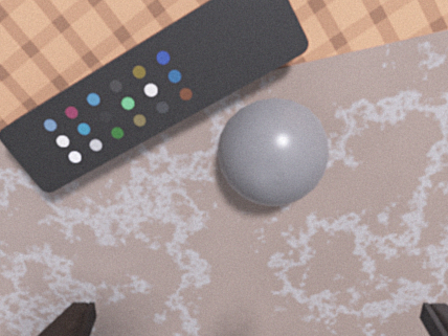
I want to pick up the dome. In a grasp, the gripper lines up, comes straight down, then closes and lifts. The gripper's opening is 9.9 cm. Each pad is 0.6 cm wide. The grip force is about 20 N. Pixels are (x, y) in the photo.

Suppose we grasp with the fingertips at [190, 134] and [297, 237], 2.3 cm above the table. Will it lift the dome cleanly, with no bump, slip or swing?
No.
